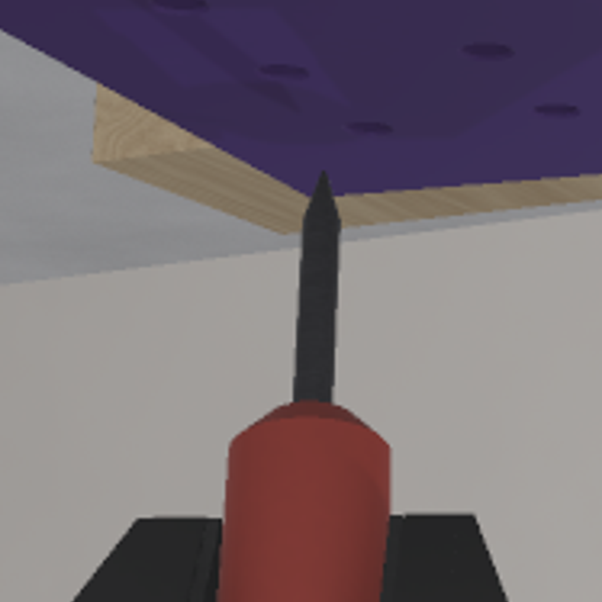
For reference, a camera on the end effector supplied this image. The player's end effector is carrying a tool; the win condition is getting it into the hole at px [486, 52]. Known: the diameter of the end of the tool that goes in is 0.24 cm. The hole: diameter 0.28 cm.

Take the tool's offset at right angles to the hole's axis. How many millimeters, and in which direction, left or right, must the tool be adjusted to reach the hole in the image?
9.4 mm, right
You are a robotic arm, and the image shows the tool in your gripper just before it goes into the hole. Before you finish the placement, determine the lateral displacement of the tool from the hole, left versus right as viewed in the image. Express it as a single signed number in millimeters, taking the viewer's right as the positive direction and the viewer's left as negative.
-9.4 mm
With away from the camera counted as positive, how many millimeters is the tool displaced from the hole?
16.6 mm
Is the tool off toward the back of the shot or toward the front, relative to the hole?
Toward the back
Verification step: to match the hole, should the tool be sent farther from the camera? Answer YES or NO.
NO
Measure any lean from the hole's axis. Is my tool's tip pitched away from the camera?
Yes.
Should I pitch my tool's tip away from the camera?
No.
